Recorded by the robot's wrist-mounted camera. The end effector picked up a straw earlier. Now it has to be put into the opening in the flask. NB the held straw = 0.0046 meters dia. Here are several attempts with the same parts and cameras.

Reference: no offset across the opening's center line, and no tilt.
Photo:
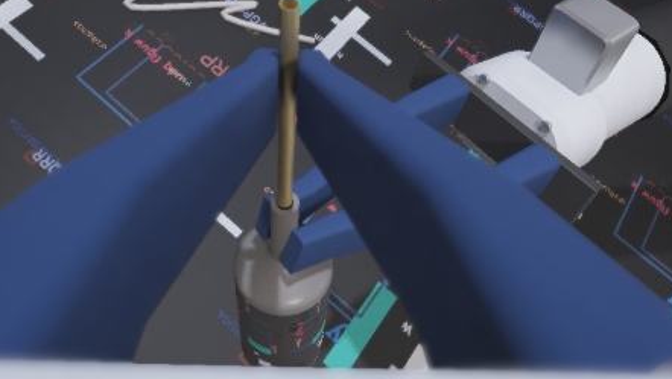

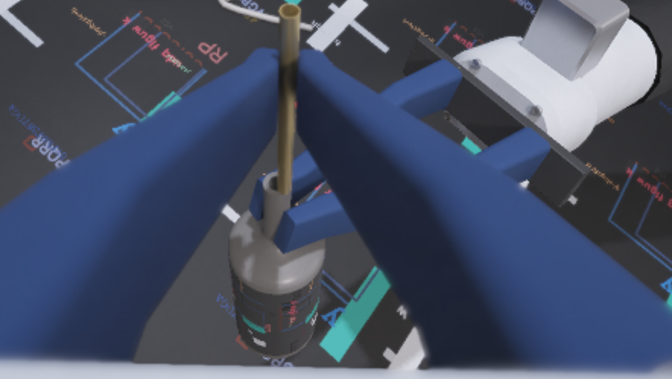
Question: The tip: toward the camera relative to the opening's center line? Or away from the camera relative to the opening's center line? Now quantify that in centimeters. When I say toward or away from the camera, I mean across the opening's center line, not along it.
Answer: Toward, 0.2 cm
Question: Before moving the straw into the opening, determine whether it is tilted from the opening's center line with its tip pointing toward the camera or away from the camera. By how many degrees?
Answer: Away, 4°
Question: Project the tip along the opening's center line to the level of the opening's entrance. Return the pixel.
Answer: [284, 188]

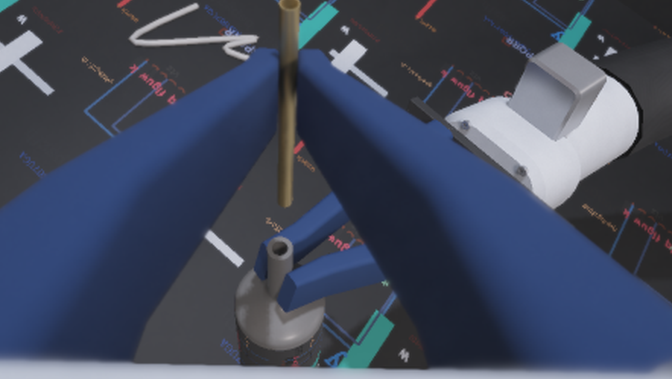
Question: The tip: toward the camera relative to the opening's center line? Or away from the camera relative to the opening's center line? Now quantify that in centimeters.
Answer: Toward, 0.1 cm
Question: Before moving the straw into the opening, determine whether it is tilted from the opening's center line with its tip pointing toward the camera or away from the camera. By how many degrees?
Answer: Away, 2°
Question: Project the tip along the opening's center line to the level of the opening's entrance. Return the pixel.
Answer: [284, 250]

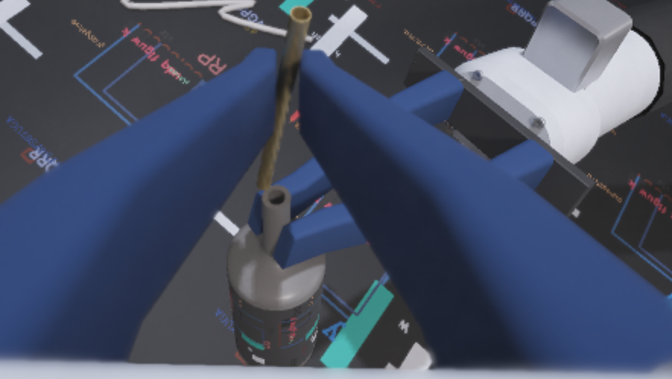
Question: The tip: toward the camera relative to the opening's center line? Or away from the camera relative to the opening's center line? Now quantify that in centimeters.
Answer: Away, 0.5 cm
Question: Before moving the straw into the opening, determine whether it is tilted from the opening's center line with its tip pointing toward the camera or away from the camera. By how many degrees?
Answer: Away, 7°
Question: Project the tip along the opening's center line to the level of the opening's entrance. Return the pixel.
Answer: [263, 184]

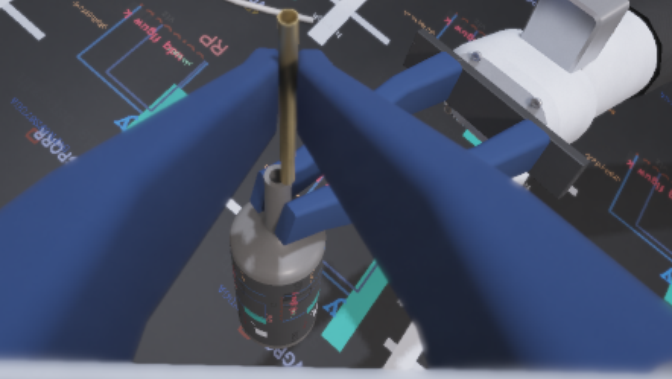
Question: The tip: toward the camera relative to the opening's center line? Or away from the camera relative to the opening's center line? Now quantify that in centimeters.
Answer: Toward, 0.1 cm
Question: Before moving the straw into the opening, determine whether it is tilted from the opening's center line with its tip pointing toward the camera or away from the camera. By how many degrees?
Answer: Away, 7°
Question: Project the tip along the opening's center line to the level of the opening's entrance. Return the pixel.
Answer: [287, 179]
